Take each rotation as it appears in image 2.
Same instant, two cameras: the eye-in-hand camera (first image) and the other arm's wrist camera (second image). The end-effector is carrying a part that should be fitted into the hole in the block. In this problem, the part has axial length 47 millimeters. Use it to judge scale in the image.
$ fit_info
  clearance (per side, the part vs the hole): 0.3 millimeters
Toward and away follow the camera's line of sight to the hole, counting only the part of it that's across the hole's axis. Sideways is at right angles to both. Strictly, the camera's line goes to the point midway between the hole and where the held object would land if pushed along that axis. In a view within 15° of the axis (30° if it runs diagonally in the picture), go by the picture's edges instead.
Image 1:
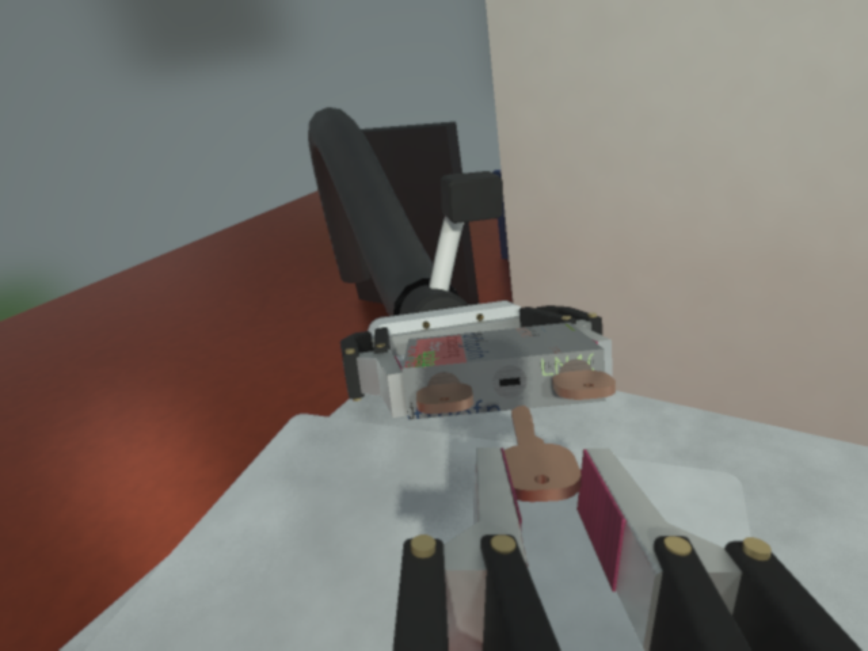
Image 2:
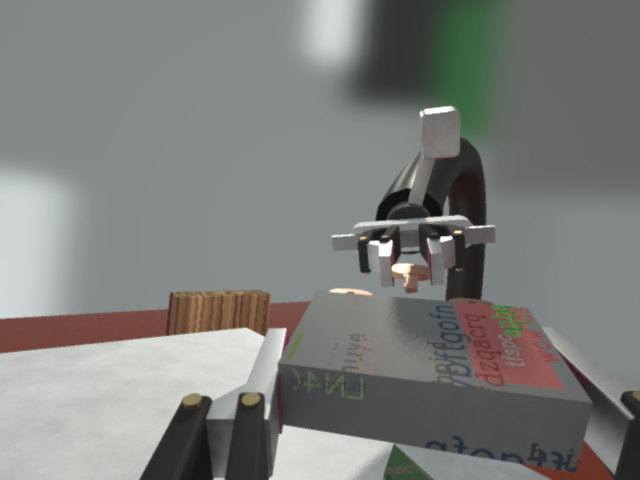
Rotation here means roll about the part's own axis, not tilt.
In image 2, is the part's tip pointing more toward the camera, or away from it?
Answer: Toward
